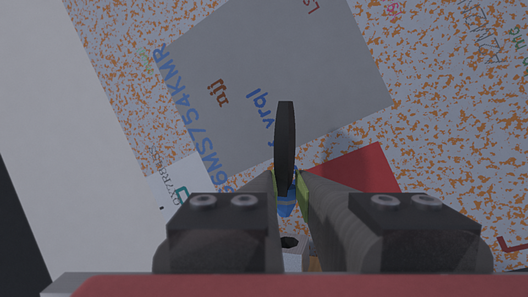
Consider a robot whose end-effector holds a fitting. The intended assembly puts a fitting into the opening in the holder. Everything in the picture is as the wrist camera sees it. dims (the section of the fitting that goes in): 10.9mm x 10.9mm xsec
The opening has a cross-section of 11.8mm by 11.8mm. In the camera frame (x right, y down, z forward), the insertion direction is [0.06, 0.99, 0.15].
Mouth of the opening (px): (286, 242)
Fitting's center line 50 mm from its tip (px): (285, 111)
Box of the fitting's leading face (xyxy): [279, 213, 289, 217]
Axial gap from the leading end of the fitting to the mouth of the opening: 16 mm
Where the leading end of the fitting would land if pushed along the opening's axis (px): (285, 246)
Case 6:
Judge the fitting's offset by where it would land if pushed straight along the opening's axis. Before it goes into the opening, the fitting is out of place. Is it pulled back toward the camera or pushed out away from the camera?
Pulled back
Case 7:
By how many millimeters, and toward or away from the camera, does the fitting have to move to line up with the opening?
4 mm away from the camera.
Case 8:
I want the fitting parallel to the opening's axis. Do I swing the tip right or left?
Right
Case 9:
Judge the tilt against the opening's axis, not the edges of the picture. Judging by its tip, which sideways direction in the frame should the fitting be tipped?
Right
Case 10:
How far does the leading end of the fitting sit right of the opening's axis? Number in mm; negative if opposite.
-1
